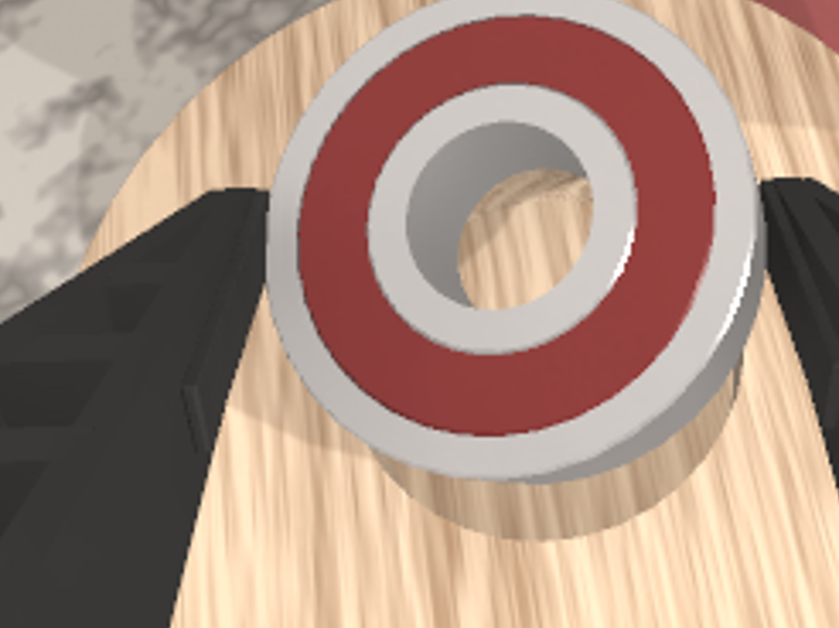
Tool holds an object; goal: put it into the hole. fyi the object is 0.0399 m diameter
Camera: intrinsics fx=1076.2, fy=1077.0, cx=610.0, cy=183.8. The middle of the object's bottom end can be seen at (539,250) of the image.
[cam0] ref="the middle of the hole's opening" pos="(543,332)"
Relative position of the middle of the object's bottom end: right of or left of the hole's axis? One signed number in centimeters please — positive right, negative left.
0.13

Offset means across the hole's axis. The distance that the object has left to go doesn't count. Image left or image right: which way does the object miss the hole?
Image right

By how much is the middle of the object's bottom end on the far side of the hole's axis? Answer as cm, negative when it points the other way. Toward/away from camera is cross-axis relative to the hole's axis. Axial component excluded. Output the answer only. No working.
0.21

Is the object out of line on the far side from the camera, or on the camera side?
On the far side from the camera, 2.1 mm.

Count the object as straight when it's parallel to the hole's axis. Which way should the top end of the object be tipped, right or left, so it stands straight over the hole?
It should be tipped right.

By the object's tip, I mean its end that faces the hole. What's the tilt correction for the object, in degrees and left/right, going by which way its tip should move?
12° left

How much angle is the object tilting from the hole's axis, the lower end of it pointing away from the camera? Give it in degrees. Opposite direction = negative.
5

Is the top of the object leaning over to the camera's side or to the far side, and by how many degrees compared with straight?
To the camera's side, 5 degrees.
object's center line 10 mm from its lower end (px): (506,221)
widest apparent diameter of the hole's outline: 403 px
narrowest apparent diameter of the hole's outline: 383 px
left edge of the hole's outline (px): (345,378)
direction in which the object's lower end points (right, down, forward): [0.20, 0.29, 0.94]
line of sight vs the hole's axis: 18°
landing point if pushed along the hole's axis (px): (552,310)
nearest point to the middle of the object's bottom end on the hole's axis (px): (530,275)
